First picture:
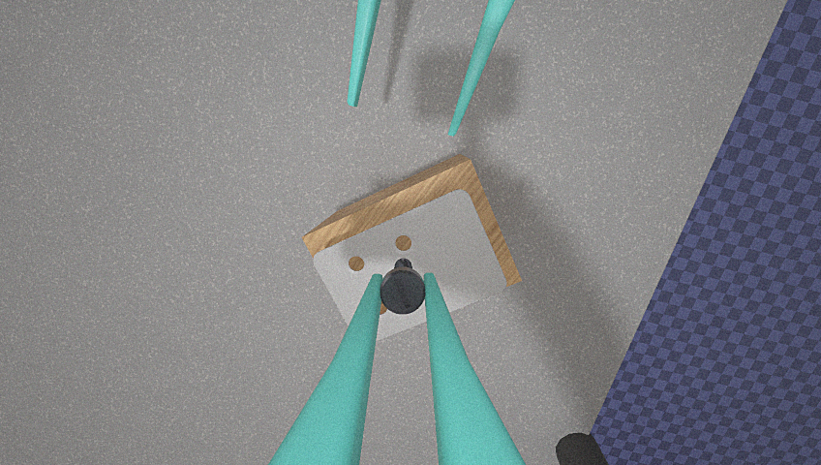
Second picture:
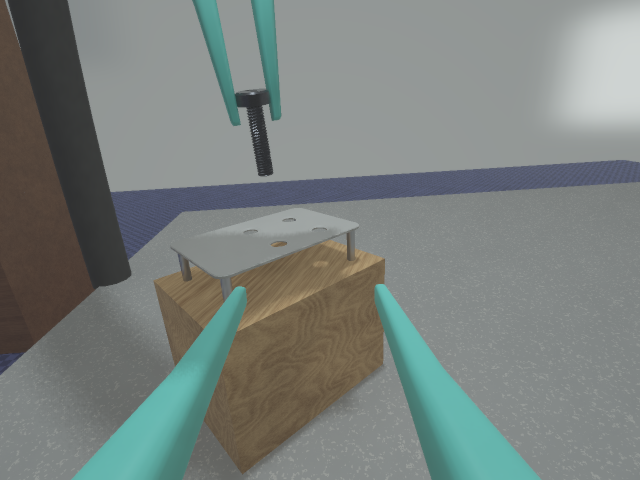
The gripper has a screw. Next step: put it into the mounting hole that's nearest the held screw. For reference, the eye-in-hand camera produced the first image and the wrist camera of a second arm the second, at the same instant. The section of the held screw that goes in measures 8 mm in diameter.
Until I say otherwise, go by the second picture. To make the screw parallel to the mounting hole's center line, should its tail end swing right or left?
right
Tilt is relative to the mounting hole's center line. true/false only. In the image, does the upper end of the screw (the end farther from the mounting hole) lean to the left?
true
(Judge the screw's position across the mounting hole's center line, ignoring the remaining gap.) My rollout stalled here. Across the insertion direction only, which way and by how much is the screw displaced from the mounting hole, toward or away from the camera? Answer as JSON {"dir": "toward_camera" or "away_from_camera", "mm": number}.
{"dir": "toward_camera", "mm": 1}
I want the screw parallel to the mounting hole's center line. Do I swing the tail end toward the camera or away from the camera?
away
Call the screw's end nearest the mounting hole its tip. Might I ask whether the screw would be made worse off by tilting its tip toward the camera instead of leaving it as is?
No
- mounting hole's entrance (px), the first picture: (403, 243)
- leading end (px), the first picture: (403, 266)
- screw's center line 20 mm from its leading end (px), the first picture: (403, 278)
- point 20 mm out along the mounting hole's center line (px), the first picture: (399, 255)
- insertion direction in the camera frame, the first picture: [0.06, -0.24, 0.97]
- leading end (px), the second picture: (265, 174)
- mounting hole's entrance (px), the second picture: (278, 242)
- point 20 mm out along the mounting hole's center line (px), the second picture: (275, 206)
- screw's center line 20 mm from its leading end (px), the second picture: (258, 132)
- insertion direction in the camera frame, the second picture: [0.05, 0.93, 0.36]
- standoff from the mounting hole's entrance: 37 mm
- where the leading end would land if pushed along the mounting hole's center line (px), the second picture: (273, 243)
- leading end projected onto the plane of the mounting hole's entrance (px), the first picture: (408, 242)
